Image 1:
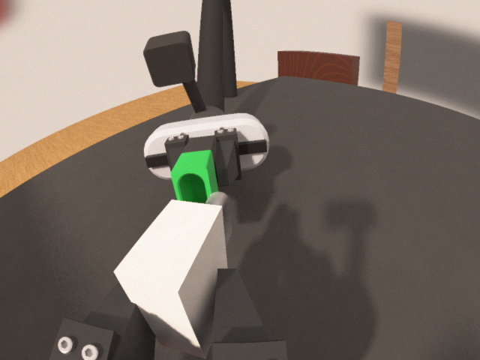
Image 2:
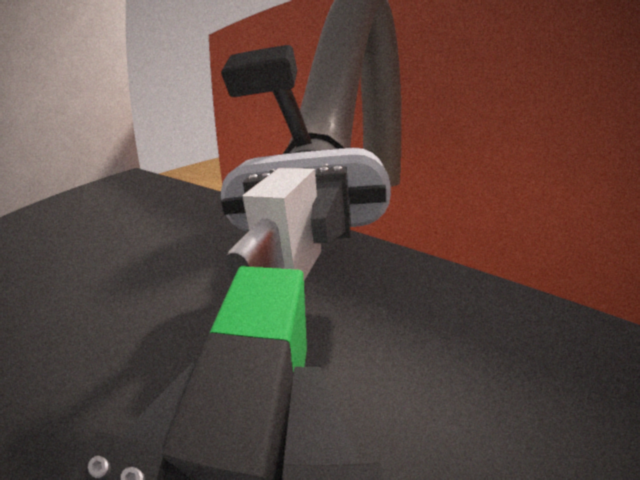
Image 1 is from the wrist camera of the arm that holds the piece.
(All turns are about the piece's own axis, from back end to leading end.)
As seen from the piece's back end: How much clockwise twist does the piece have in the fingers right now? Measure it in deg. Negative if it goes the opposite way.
-2

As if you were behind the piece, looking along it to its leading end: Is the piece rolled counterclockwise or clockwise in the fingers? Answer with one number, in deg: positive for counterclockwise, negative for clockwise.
+2
